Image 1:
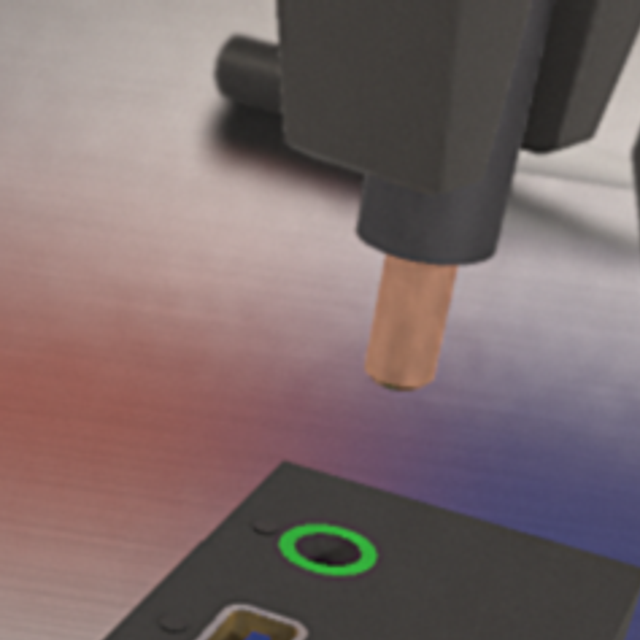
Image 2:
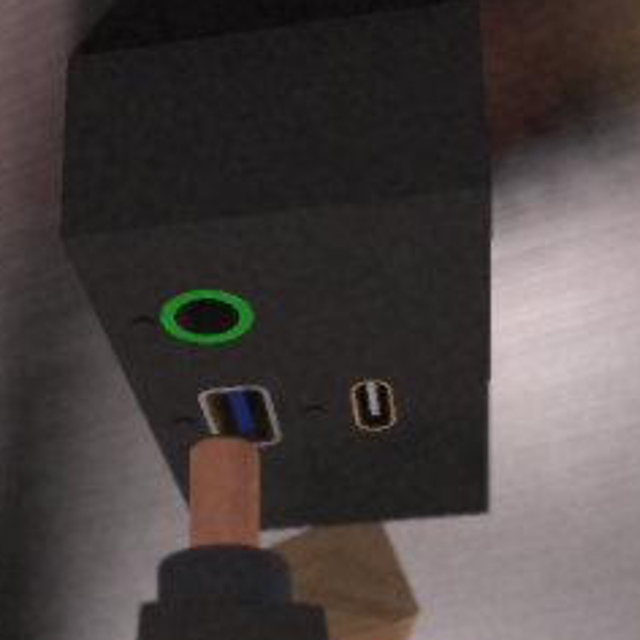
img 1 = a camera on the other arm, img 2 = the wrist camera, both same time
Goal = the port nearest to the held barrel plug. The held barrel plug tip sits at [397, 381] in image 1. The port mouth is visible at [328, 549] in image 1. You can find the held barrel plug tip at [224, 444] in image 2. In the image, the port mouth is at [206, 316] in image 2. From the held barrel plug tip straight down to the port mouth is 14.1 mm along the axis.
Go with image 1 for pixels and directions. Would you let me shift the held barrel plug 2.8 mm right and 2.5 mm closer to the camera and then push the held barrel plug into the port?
Not yet. That move goes the wrong way. Move the held barrel plug 2.8 mm left and 2.5 mm closer to the camera. Then push it straight in.
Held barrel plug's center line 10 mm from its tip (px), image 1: [423, 253]
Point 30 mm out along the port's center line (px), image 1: [397, 176]
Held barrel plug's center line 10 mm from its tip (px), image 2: [224, 558]
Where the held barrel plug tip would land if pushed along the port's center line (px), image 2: [224, 293]
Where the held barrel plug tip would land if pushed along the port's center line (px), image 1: [364, 541]
